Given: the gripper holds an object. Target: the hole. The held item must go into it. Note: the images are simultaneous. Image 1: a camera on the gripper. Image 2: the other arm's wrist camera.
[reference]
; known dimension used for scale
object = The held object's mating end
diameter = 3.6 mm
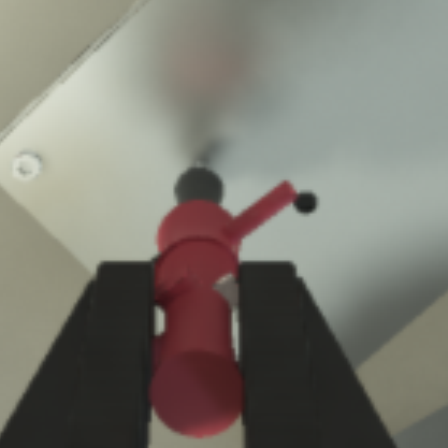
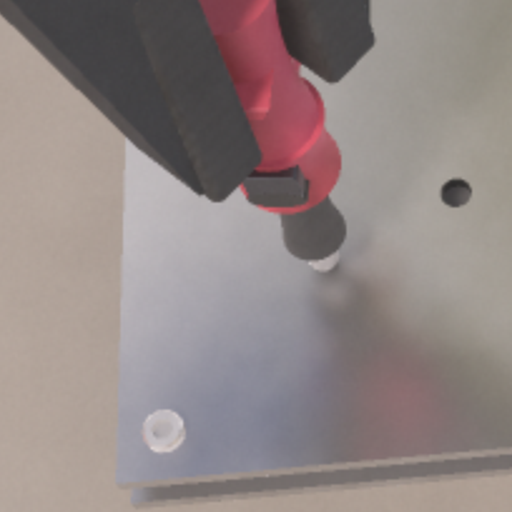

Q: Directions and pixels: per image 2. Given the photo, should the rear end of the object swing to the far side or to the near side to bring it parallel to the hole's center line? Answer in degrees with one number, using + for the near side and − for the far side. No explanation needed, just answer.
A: 0
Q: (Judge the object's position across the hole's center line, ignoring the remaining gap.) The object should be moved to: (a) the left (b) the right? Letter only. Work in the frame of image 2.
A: b
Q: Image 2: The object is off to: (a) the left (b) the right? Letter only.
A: a
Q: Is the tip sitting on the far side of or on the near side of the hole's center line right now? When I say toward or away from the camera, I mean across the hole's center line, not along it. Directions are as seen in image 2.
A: Near side
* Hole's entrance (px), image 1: (305, 202)
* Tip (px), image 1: (199, 172)
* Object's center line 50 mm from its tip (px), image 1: (198, 336)
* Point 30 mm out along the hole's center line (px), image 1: (325, 292)
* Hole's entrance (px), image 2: (455, 192)
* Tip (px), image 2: (324, 257)
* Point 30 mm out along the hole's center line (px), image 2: (427, 73)
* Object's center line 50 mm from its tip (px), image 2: (243, 50)
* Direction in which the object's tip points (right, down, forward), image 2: [0.05, 0.48, 0.88]
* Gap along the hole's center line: 2 mm
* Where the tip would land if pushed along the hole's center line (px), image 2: (327, 264)
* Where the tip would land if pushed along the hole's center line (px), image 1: (199, 167)
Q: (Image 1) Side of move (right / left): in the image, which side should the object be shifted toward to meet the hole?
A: Right
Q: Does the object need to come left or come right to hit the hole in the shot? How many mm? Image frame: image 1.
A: Right, 16 mm
